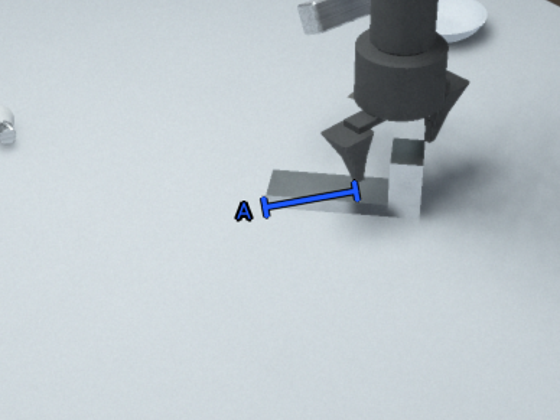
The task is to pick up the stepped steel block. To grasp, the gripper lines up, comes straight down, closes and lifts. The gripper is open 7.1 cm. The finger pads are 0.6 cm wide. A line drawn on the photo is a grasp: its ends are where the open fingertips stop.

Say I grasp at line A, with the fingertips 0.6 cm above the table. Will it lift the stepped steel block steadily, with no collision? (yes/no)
no
